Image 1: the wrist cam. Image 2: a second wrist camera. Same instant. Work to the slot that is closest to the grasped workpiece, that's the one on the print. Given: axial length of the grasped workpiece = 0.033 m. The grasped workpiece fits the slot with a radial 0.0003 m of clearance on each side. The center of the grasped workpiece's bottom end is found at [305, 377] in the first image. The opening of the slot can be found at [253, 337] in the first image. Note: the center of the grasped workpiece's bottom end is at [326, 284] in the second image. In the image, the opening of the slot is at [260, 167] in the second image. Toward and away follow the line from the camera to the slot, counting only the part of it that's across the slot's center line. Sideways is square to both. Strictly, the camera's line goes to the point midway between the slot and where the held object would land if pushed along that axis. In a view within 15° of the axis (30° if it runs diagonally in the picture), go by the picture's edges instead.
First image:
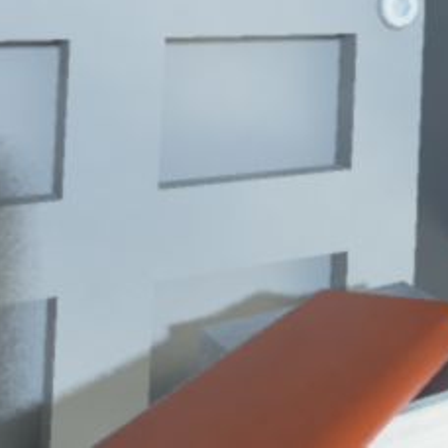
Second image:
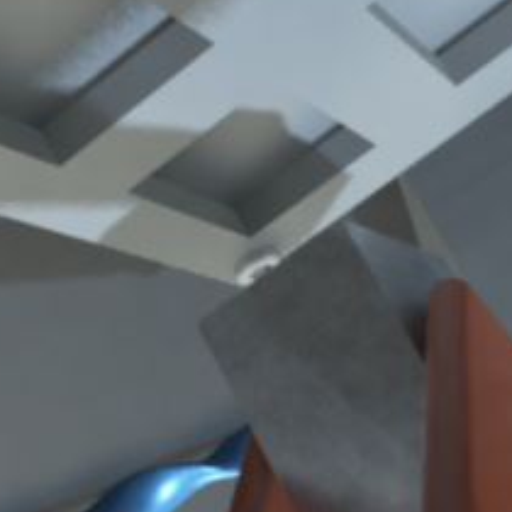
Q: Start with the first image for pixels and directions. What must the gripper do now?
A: Twist the grasped workpiece 2 degrees clockwise, as seen from its tail end. Then slide it straight in.
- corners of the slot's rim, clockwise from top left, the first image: [153, 281], [348, 250], [342, 388], [146, 436]
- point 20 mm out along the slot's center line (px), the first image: [318, 387]
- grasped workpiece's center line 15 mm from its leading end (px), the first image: [362, 421]
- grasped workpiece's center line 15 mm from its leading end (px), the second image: [389, 398]
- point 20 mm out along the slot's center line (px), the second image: [342, 312]
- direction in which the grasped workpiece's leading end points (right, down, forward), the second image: [-0.47, -0.85, 0.25]
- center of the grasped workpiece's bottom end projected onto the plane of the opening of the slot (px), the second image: [259, 167]
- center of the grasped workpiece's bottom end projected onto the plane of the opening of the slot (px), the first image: [254, 338]
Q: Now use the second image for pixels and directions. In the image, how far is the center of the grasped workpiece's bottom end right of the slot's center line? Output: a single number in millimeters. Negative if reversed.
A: -0.1
